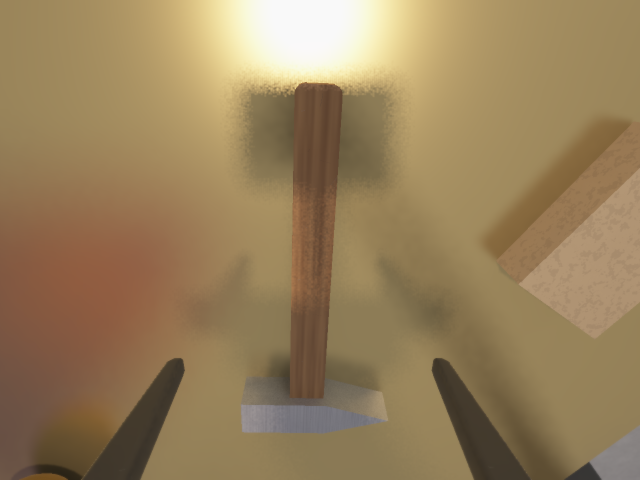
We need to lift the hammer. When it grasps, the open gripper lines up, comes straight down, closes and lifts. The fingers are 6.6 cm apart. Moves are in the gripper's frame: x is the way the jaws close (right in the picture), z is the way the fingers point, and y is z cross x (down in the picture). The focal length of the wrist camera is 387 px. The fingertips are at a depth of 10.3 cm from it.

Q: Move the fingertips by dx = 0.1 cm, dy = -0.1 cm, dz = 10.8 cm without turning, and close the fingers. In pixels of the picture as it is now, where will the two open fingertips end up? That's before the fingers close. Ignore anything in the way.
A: (249, 216) and (376, 217)

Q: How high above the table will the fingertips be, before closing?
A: 2.2 cm

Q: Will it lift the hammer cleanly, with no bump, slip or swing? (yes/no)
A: no

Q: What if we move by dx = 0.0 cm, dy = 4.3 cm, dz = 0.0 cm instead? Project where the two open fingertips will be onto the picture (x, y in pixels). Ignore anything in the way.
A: (201, 473) and (413, 472)

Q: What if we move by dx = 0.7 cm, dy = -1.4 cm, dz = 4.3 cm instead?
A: (237, 247) and (423, 248)

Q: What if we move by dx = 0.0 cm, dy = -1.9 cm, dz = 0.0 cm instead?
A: (174, 304) and (442, 305)

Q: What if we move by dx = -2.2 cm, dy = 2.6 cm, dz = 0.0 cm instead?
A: (119, 436) and (346, 435)

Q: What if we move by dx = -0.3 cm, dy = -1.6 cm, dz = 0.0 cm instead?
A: (162, 314) and (428, 315)

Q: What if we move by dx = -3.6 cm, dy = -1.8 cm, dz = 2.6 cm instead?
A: (83, 259) and (299, 260)
